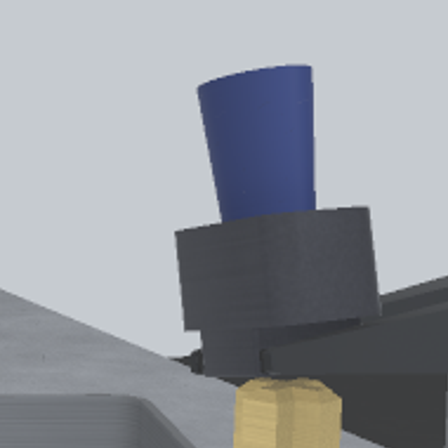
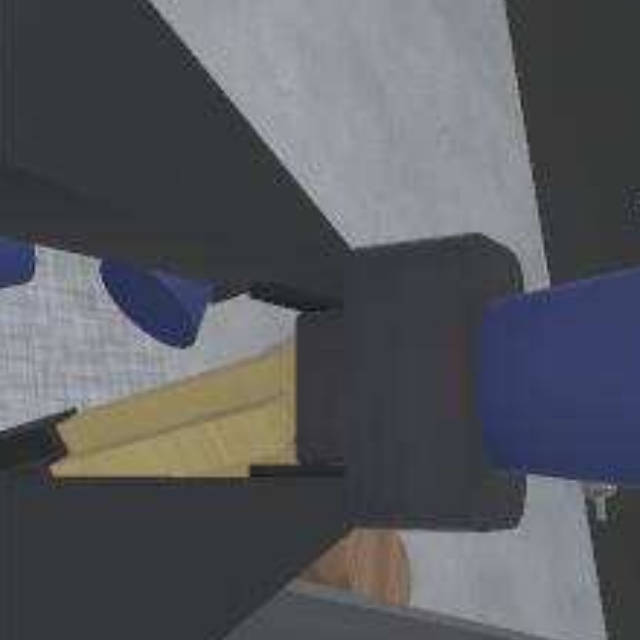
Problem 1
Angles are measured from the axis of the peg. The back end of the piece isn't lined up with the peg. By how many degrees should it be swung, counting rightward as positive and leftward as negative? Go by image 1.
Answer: +9°

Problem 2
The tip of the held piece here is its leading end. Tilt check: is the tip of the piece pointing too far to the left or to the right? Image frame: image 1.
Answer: right

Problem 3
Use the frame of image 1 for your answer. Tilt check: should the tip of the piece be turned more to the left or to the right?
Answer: left

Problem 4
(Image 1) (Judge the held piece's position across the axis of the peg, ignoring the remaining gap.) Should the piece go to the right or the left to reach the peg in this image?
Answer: The right

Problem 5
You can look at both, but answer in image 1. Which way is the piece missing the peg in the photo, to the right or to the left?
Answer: It's missing it to the left.

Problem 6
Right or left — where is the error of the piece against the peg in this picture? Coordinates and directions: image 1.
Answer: Left

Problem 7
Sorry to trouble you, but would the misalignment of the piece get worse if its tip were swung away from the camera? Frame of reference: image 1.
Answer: No

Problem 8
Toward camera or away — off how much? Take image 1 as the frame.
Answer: 1.5 mm toward the camera.

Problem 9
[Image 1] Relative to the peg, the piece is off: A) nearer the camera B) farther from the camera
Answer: A

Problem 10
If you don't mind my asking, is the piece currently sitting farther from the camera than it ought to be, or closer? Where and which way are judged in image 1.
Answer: closer
